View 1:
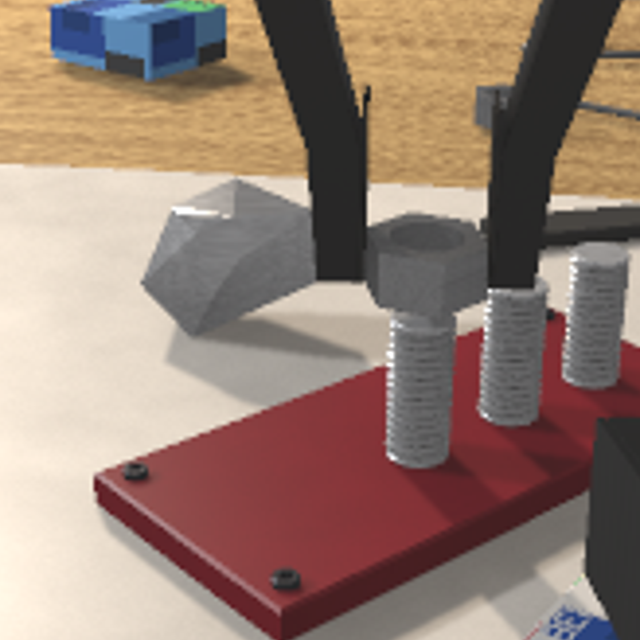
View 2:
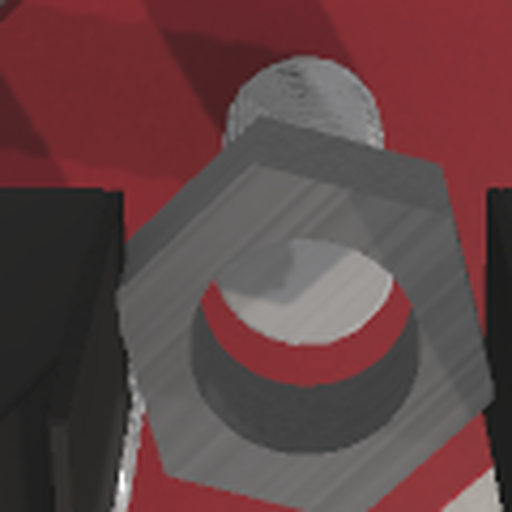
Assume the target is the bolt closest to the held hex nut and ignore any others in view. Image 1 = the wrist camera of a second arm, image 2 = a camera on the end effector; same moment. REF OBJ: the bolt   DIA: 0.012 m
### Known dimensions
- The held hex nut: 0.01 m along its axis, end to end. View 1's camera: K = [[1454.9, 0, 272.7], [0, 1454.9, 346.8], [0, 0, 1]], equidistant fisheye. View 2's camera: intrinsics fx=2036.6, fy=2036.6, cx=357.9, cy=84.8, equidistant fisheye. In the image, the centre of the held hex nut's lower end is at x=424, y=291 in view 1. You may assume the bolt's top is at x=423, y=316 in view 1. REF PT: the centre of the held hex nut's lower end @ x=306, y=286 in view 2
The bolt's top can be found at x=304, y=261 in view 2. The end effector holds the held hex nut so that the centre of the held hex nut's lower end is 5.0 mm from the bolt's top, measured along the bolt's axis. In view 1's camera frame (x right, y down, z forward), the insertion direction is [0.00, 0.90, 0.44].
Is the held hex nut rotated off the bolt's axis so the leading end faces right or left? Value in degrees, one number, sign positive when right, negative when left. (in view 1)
-1
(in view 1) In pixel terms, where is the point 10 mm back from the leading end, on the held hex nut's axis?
x=427, y=237
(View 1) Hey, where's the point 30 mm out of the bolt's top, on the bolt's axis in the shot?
x=430, y=152
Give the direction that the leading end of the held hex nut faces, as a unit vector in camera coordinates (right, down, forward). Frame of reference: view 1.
[-0.01, 0.88, 0.47]
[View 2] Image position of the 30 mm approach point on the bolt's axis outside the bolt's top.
x=306, y=482
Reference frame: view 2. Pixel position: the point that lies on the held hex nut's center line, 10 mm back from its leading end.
x=304, y=348
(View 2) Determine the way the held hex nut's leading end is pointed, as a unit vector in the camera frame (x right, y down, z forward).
[-0.01, -0.25, 0.97]
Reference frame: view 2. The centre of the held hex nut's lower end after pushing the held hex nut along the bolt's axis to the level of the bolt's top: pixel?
x=306, y=256
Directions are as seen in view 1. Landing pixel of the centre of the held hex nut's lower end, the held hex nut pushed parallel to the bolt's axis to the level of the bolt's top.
x=423, y=317
